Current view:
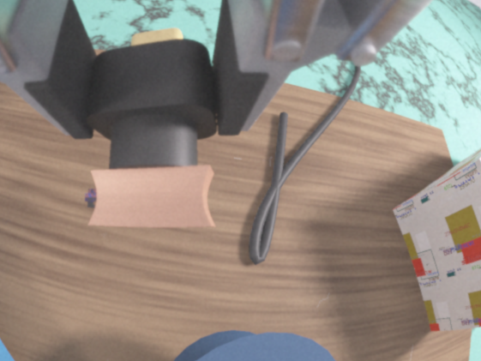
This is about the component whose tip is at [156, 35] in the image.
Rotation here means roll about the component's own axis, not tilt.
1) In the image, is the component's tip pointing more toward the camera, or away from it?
away

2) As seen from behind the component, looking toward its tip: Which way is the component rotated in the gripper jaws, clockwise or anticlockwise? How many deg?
anticlockwise, 12°

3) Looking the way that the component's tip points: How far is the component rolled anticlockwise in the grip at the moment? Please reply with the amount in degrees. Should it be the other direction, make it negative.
12
